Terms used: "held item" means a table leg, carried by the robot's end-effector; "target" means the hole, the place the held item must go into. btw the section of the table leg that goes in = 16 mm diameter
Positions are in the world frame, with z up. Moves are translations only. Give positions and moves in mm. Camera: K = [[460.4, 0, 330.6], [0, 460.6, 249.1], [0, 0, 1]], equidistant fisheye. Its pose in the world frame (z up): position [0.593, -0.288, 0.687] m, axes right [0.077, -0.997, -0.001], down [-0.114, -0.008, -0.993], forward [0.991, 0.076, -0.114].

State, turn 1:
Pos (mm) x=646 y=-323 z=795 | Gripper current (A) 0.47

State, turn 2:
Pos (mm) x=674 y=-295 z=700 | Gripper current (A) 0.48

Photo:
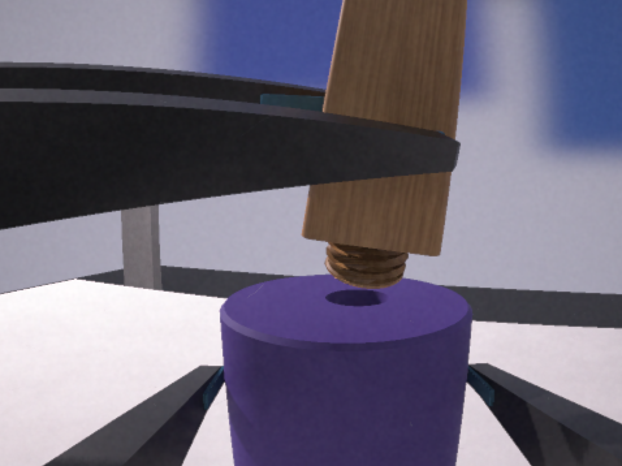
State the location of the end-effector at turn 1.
x=646 y=-323 z=795
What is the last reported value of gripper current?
0.48 A
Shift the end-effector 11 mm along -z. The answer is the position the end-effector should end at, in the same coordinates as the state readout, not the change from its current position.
x=674 y=-295 z=689
